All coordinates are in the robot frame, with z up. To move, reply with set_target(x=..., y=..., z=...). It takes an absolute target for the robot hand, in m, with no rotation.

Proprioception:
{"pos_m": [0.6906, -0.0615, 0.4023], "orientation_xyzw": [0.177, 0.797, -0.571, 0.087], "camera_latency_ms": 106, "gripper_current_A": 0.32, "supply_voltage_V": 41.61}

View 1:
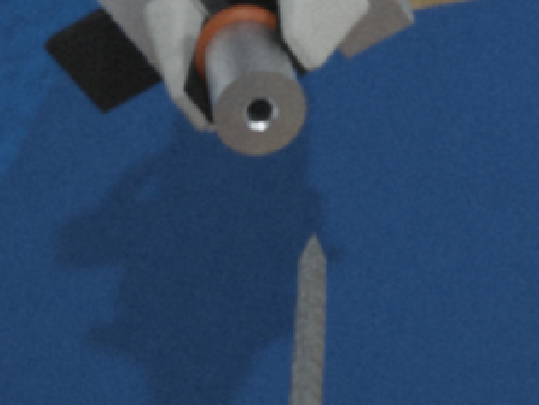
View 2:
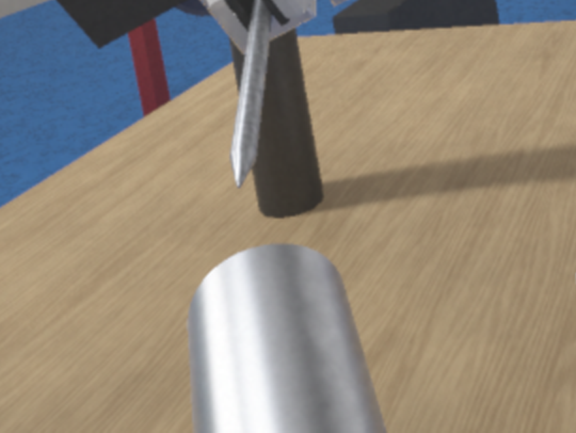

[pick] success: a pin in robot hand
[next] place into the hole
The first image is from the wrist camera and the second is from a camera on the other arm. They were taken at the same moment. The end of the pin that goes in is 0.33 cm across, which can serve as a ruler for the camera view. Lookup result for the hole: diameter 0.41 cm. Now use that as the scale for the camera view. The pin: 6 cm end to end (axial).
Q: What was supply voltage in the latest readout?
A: 41.61 V
